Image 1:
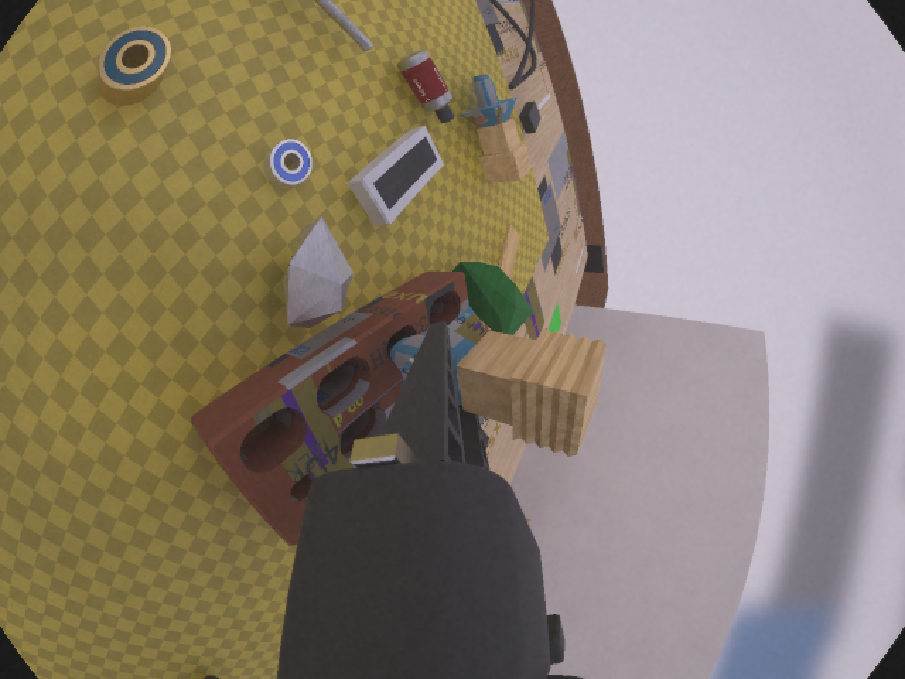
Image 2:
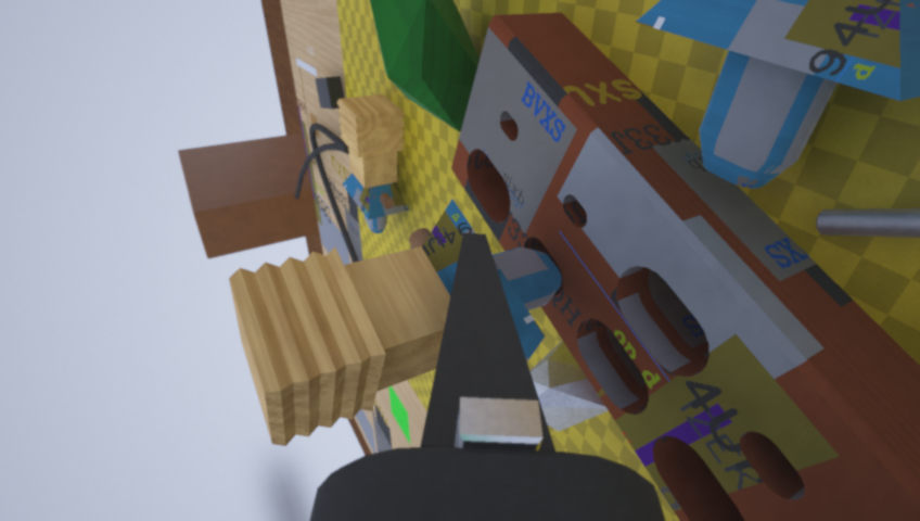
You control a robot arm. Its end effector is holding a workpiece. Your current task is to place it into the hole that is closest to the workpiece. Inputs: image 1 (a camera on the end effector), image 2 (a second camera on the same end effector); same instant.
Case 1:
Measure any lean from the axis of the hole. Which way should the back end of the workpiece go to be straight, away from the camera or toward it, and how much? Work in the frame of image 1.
Toward the camera, 2 degrees.

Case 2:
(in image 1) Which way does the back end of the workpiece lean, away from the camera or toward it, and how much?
Away from the camera, 2 degrees.

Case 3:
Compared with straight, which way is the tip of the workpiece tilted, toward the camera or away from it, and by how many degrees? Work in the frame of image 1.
Toward the camera, 2°

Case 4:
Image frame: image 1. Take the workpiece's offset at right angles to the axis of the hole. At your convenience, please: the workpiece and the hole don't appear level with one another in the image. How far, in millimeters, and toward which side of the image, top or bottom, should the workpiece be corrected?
Toward the top, 3.3 mm

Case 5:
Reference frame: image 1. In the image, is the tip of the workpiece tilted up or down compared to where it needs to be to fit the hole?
up

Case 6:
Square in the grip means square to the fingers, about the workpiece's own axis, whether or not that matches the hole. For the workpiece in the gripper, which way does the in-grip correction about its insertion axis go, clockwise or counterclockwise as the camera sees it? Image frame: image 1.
counterclockwise

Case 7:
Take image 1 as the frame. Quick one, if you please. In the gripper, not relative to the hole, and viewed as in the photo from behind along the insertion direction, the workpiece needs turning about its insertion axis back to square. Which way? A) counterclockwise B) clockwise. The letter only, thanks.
A

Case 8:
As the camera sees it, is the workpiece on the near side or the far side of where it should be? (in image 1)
the near side

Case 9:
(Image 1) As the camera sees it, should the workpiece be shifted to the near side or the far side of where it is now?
the far side

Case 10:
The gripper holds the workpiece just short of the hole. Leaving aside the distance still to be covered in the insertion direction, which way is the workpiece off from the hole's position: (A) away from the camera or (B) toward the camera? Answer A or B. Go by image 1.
B

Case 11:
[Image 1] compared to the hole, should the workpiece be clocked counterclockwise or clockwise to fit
clockwise

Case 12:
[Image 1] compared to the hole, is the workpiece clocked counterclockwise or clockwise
counterclockwise
